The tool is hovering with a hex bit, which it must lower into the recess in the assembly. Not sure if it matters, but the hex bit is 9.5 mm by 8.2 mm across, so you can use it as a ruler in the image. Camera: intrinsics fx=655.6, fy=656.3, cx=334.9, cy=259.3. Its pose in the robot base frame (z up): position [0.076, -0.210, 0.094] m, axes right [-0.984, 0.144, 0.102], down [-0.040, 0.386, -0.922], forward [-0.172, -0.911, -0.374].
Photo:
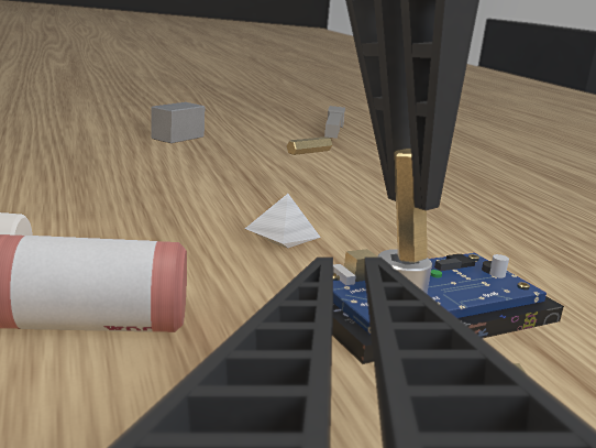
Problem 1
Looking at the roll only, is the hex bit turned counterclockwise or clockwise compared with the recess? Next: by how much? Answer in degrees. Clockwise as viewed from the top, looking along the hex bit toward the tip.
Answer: 2° counterclockwise
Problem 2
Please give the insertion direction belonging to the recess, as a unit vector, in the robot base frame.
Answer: [0.00, 0.00, -1.00]
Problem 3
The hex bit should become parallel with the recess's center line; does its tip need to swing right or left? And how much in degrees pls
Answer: 10° left
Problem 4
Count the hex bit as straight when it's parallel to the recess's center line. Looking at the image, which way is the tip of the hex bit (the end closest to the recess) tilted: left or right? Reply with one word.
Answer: right
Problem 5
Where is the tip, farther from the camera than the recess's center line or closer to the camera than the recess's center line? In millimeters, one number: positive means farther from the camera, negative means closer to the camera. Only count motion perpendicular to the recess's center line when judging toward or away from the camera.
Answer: -2.8
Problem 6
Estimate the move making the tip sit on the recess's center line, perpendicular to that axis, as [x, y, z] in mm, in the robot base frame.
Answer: [1.2, -3.3, 0.0]
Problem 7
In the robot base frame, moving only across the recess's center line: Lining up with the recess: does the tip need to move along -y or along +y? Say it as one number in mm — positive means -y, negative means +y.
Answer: 3.3
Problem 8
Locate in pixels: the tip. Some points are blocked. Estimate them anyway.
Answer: x=412, y=257
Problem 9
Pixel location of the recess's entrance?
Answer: x=404, y=258
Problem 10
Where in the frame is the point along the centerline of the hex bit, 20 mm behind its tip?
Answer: x=410, y=193
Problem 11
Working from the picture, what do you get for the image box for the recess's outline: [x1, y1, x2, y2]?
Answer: [390, 253, 419, 264]
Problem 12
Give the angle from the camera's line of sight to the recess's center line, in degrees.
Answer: 69
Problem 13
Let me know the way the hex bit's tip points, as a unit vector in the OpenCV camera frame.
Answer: [0.06, 0.93, 0.35]
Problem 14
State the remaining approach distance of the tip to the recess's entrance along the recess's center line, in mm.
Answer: 1.7 mm
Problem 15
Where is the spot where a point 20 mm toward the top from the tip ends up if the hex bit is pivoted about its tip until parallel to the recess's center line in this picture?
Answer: x=422, y=193
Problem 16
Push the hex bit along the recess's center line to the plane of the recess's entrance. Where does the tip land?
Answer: x=411, y=263
